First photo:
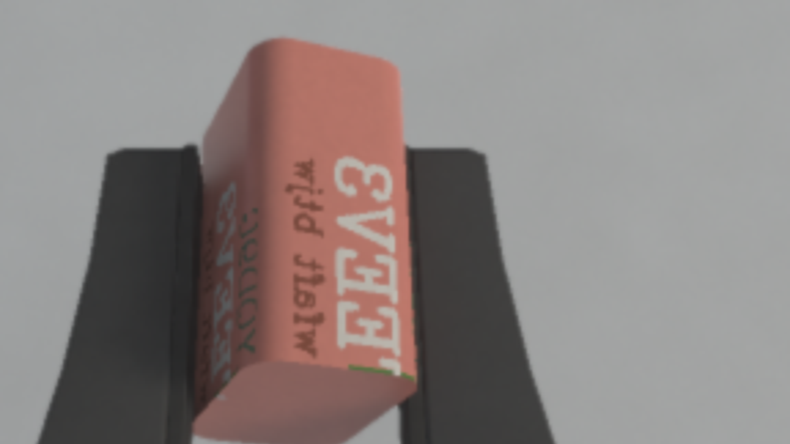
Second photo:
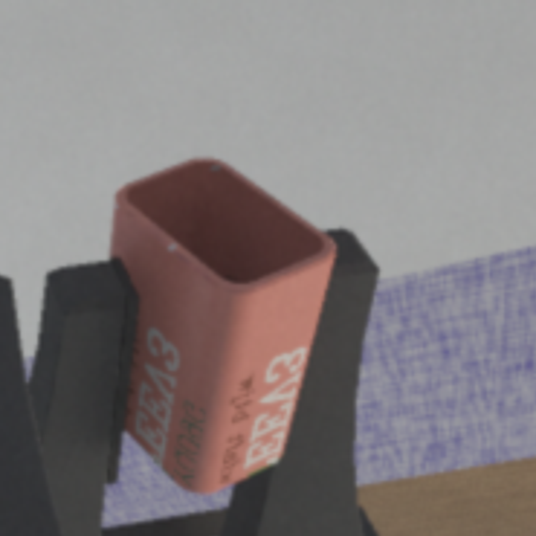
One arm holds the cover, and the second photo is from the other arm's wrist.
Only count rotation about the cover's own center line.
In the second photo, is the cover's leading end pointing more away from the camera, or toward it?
Toward
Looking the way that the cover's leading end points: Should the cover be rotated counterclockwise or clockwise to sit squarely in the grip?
Counterclockwise
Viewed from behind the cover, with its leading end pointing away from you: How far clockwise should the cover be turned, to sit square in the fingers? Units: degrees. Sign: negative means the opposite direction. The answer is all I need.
-20
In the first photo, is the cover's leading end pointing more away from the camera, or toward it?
Away
